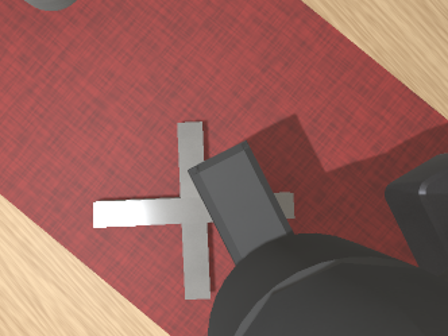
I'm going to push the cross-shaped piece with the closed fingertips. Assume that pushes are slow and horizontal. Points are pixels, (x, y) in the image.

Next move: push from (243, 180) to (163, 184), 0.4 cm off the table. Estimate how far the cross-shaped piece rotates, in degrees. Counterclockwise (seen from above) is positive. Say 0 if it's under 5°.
27
